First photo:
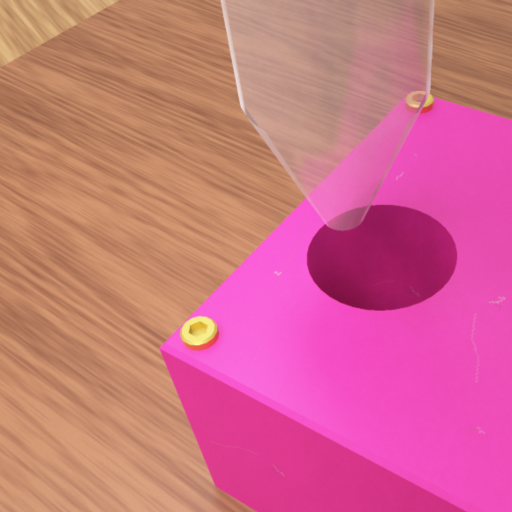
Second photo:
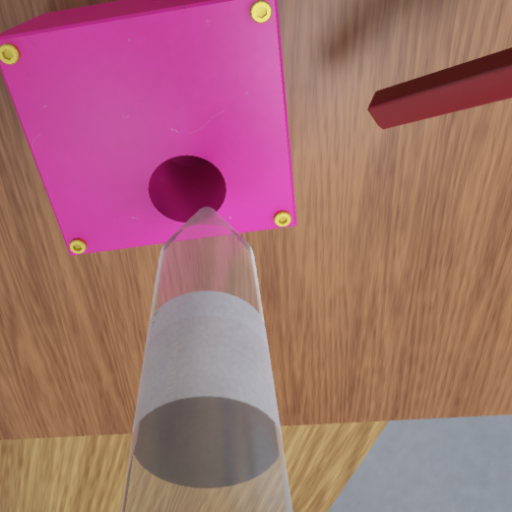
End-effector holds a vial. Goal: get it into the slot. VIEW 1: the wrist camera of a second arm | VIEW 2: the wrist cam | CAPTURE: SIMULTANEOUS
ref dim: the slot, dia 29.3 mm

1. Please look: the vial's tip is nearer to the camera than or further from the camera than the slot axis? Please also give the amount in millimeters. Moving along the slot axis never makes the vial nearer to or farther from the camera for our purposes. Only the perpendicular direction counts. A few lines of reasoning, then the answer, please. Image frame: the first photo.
The first photo: tip at (343, 216), slot at (381, 254)
The second photo: tip at (206, 215), slot at (187, 190)
Let g be the gap along the axis, d the offset away from the first photo's camera, and s the offset to the right in the first photo
s ≈ -6.7 mm
In the first photo it looks 6.8 mm out along the axis: 0.72 g + 0.7 d + 0.02 s = 6.8
In the second photo it looks 7.5 mm across the axis (right is positive): -0.68 d - 0.74 s = 7.5
Solving: g = 13.3 mm, d = -3.7 mm
So: Nearer, 3.7 mm
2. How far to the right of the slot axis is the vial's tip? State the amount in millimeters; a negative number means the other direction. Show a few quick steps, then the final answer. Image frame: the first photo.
Tip at (343, 216), slot at (381, 254)
Gap along the axis ≈ 13.4 mm
Pushed straight in, it lands at (347, 269)
Its miss has a component of 34.6 px to the left
Scale that way ≈ 5.18 px/mm
Offset = 34.6 / 5.18 = 6.7 mm
So: -6.7
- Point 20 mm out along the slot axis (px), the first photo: (379, 171)
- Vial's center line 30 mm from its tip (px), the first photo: (332, 60)
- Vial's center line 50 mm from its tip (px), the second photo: (206, 328)
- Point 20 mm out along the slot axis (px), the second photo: (185, 220)
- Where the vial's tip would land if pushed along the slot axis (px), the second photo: (206, 195)
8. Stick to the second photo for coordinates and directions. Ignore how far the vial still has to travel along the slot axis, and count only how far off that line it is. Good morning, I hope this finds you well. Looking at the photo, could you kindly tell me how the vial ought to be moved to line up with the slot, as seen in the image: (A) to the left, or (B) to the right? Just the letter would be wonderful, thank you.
A
